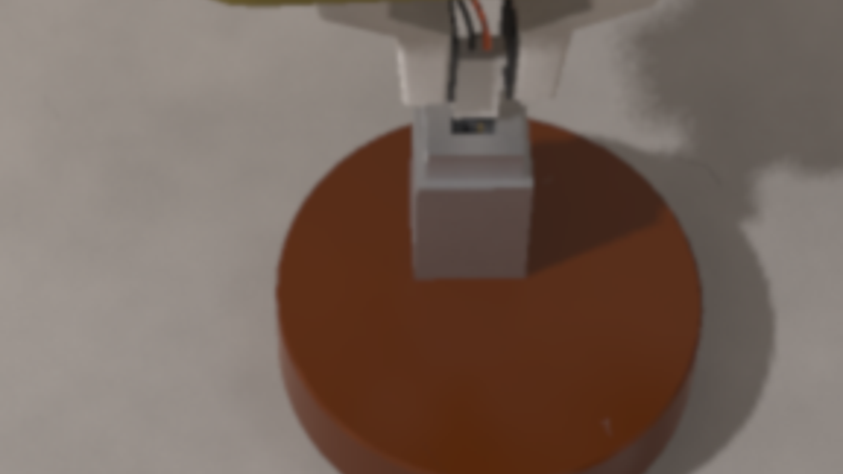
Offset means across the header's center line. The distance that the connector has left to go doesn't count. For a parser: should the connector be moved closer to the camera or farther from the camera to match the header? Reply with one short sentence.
It should be moved closer to the camera.

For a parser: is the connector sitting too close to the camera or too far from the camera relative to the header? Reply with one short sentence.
It is too far from the camera.

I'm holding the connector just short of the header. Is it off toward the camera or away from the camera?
It's off away from the camera.
